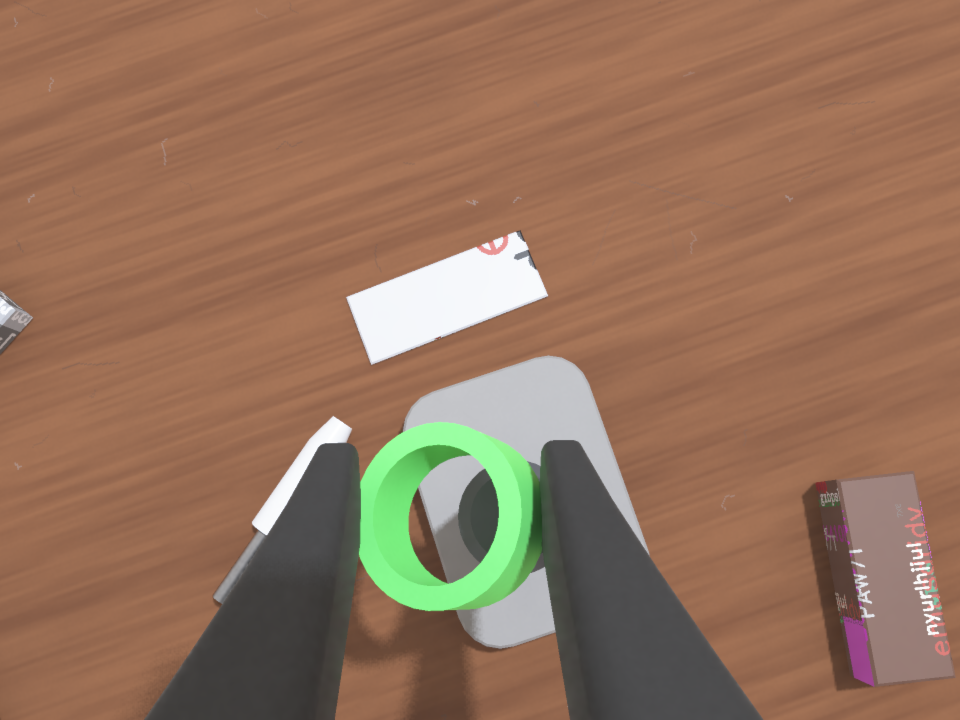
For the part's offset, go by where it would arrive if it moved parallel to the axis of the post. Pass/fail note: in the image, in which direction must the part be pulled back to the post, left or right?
Right

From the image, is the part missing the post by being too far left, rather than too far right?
Yes

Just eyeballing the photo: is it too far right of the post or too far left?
It's too far left.

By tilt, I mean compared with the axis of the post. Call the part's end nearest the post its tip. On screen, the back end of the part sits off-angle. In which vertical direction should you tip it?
Down

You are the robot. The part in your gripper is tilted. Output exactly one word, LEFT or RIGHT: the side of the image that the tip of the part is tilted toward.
RIGHT

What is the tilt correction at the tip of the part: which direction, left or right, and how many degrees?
Left, 21°

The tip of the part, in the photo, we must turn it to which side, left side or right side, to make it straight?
left
